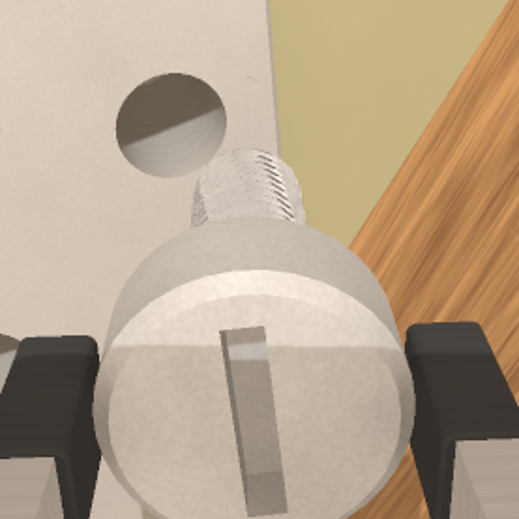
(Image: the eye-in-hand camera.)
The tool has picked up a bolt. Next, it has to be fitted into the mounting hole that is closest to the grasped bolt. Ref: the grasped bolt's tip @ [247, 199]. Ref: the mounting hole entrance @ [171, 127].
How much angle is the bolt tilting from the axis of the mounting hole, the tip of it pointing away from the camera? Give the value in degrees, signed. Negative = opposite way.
15
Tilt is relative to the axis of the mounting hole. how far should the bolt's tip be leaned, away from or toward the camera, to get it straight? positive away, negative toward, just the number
-15°
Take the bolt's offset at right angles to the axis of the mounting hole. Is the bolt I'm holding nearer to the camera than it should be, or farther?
It's farther than it should be.
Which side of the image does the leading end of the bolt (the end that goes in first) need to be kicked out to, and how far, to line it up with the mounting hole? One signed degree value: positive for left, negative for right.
9°
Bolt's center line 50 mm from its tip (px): [251, 323]
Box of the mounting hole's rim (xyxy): [115, 73, 226, 177]
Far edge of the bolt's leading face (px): [265, 242]
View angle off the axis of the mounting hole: 28°
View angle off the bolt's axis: 20°
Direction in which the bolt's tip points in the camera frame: [-0.05, -0.51, 0.86]
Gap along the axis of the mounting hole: 14.0 mm
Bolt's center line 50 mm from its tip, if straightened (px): [334, 371]
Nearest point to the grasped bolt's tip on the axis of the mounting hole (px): [188, 163]
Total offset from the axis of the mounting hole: 13.6 mm
